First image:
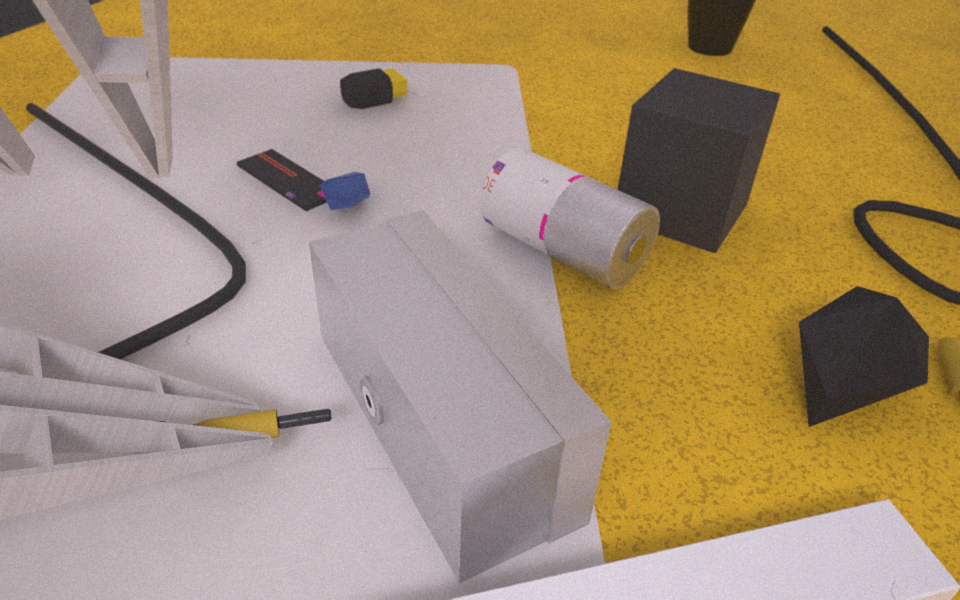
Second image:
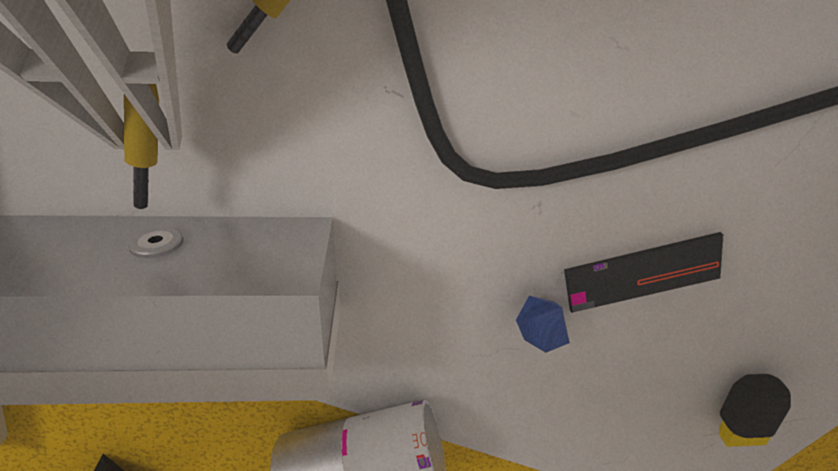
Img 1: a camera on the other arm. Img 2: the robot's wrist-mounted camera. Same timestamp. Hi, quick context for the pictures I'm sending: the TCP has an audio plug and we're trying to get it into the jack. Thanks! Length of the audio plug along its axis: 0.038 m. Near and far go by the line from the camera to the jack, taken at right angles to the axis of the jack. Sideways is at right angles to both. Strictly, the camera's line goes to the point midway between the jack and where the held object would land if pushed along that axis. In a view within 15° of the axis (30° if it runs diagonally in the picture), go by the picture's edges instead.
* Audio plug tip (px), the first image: (331, 414)
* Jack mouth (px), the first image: (368, 401)
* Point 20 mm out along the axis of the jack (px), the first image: (298, 426)
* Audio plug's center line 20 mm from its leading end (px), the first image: (254, 426)
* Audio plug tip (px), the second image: (140, 206)
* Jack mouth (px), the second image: (155, 239)
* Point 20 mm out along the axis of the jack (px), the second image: (137, 175)
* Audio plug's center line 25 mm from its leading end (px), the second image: (141, 120)
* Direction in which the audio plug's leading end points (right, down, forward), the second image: [-0.28, 0.81, 0.51]
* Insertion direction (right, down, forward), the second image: [-0.04, 0.84, 0.53]
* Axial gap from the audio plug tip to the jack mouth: 11.1 mm
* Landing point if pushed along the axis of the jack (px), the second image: (150, 241)
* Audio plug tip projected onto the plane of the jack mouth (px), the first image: (369, 400)
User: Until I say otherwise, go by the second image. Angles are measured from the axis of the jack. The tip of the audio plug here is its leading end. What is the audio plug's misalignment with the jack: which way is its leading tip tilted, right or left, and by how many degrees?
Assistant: Left, 13 degrees
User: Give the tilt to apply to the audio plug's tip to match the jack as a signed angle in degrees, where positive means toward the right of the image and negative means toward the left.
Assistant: +13°
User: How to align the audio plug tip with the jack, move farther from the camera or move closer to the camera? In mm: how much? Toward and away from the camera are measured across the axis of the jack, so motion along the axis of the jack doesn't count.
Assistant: Farther, 0.5 mm
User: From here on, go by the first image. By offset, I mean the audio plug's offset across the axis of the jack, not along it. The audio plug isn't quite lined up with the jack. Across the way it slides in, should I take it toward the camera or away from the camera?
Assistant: away
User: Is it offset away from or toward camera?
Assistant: Toward
